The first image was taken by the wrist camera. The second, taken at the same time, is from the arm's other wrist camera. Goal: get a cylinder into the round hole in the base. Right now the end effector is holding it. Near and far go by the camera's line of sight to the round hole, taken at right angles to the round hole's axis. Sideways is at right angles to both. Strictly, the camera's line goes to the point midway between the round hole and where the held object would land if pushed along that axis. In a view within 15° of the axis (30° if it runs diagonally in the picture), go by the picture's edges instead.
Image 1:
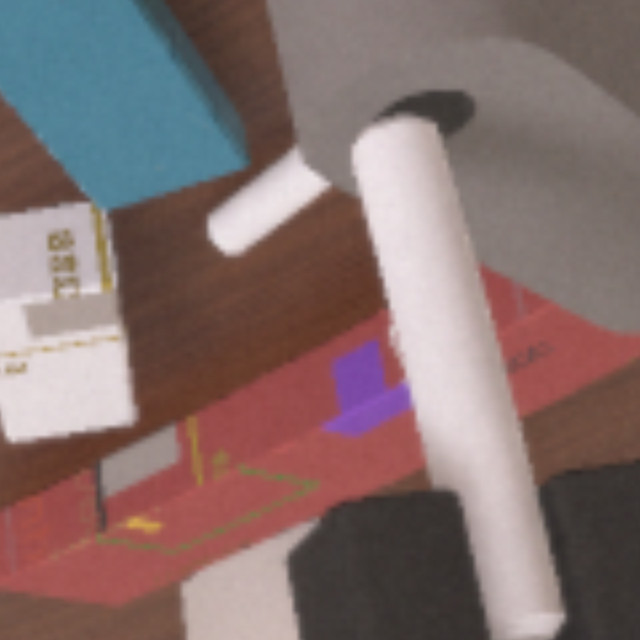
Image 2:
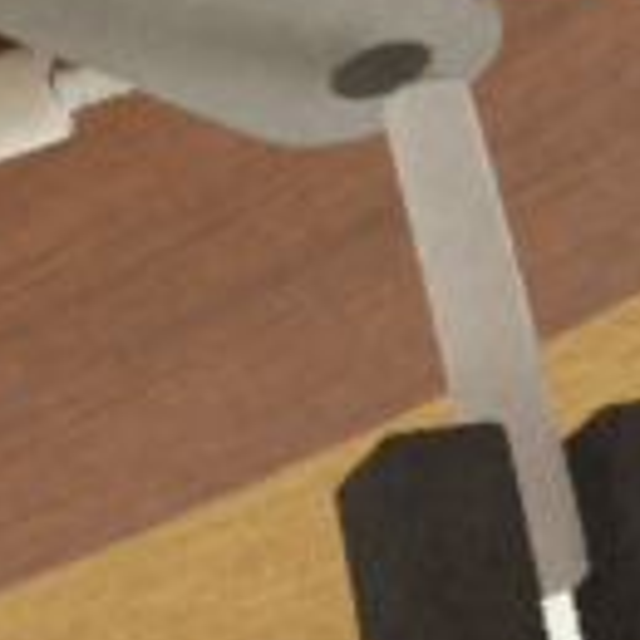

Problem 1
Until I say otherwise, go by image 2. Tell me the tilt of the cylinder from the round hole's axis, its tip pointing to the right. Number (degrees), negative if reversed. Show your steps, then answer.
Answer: Tip at (422, 90)
30 mm back along its center line: (527, 516)
If it were straight, that would be at (546, 512)
The difference has a component of 19.1 px to the left
At about 16.48 px/mm, that's 19.1 / 16.48 = 1.2 mm
Its tail end leans asin(1.2 / 30) = 2° that way, so its tip points to the right
Answer: 2

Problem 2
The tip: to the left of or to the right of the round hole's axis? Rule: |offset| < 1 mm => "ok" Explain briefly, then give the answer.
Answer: Tip at (422, 90), round hole at (381, 71)
Gap along the axis ≈ 1.4 mm
Pushed straight in, it lands at (417, 73)
Its miss has a component of 33.6 px to the right
Scale that way ≈ 14.83 px/mm
Offset = 33.6 / 14.83 = 2.3 mm
Answer: right
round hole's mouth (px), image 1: (423, 119)
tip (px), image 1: (391, 131)
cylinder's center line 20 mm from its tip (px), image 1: (465, 413)
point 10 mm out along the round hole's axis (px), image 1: (455, 253)
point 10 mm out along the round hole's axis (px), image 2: (421, 203)
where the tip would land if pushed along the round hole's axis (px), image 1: (386, 113)
